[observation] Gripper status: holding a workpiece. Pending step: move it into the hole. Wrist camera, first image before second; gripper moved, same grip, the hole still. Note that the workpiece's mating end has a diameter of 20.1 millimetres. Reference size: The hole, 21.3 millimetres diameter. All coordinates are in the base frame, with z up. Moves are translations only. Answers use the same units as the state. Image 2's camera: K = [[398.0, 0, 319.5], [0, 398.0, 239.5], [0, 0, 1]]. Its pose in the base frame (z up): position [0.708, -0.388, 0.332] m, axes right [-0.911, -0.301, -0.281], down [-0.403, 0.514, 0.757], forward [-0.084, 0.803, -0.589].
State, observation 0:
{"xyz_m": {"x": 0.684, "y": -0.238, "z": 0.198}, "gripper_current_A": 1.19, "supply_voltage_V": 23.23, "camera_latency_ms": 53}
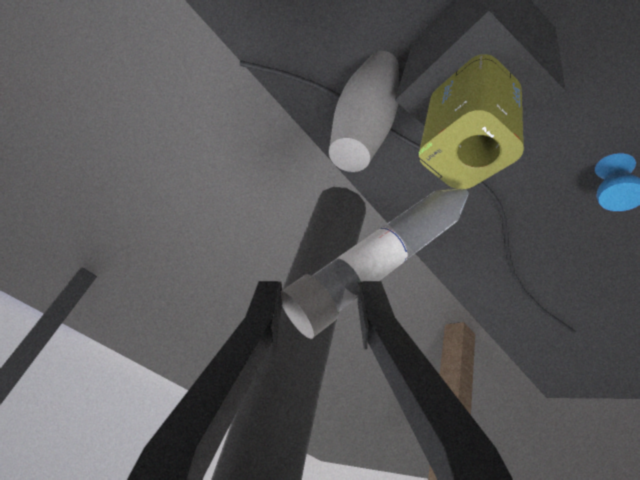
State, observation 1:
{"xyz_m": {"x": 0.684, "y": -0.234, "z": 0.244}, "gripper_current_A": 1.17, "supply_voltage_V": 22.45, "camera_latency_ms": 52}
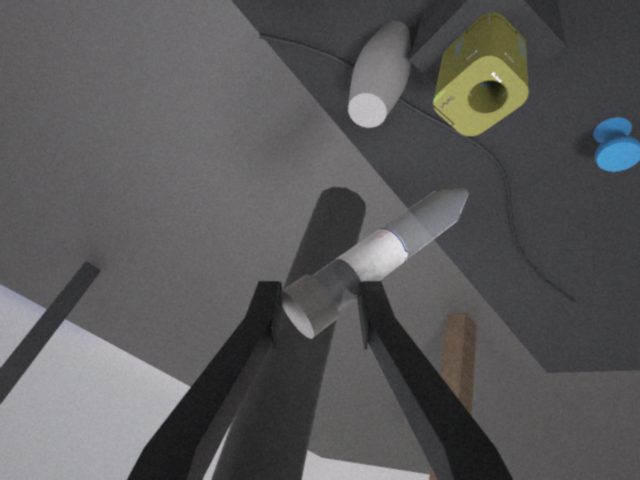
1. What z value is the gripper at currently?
0.244 m
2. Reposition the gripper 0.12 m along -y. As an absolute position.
{"x": 0.684, "y": -0.354, "z": 0.244}
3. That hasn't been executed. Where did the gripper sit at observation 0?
{"x": 0.684, "y": -0.238, "z": 0.198}
